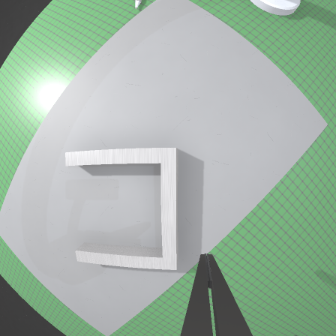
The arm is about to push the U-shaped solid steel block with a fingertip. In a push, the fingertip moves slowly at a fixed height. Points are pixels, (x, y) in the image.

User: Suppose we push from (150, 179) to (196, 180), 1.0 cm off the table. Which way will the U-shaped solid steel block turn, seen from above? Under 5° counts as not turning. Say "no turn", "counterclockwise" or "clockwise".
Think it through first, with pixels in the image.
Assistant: In the image, it goes mostly right.
The center of mass is at (134, 209).
The push's line passes above the center of mass.
Pushing right, above the center of mass, turns it clockwise.
Answer: clockwise
